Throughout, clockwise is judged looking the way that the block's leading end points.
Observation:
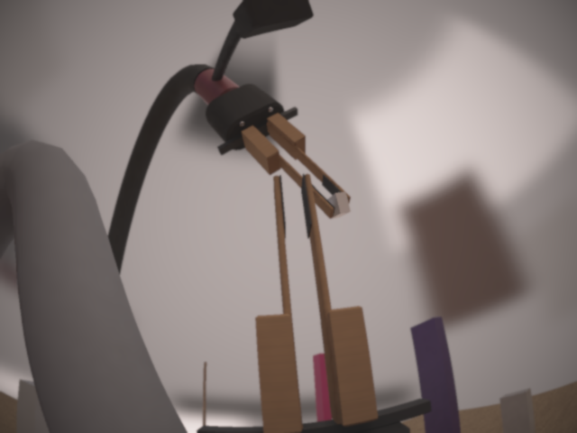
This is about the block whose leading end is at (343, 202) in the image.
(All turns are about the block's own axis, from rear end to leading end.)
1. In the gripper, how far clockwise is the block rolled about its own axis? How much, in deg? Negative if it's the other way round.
-23
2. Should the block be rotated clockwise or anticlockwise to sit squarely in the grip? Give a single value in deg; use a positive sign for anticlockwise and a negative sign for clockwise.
-23
